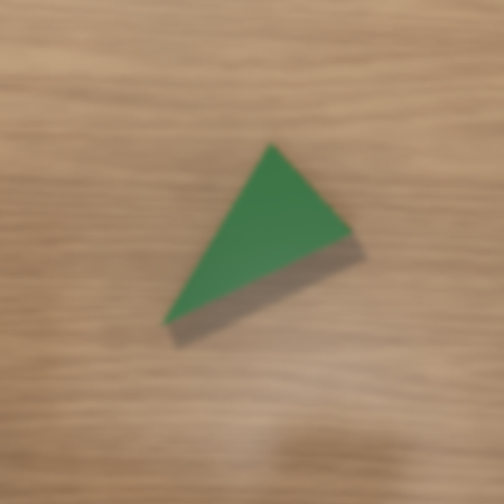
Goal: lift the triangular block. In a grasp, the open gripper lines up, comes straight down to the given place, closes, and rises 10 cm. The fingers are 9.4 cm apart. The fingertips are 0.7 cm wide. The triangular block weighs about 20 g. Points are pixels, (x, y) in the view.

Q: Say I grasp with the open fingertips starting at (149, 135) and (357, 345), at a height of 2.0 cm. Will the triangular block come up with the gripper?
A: No
